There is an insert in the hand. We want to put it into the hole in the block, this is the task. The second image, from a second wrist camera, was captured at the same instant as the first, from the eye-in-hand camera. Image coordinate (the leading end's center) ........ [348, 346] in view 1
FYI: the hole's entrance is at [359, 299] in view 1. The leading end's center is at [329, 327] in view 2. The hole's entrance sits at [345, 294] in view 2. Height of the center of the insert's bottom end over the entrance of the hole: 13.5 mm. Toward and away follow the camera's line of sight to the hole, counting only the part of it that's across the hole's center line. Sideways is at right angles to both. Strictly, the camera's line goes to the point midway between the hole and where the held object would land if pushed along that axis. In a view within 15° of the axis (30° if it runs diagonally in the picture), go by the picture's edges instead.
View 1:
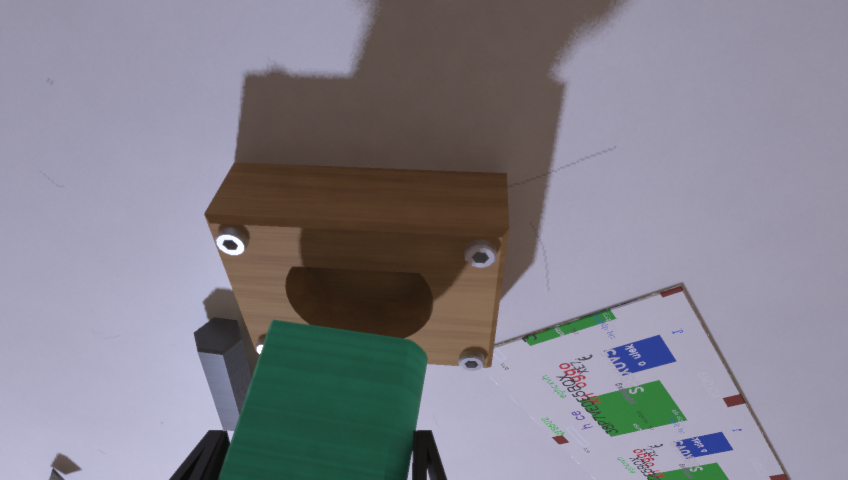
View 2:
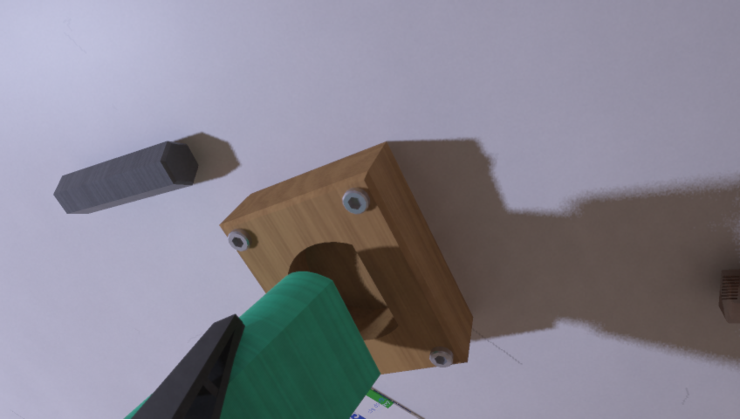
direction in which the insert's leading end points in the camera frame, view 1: [0.17, -0.85, 0.50]
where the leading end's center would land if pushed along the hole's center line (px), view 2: [345, 294]
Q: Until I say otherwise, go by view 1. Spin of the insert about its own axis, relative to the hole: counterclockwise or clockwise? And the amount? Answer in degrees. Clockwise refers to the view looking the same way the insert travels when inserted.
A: 0 degrees
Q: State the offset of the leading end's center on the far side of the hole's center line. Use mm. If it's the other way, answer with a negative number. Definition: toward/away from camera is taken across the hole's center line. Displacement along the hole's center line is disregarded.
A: 0
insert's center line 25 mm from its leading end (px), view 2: [262, 401]
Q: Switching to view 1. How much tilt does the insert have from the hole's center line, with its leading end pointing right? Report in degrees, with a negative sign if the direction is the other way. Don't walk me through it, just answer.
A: 1
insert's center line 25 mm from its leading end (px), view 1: [318, 468]
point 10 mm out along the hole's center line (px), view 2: [333, 318]
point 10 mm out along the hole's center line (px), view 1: [351, 333]
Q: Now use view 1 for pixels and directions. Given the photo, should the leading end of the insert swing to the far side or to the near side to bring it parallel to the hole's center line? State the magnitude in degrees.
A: far side, 17 degrees
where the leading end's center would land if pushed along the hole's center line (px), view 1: [359, 299]
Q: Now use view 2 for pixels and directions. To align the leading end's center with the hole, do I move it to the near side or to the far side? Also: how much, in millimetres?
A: 0 mm
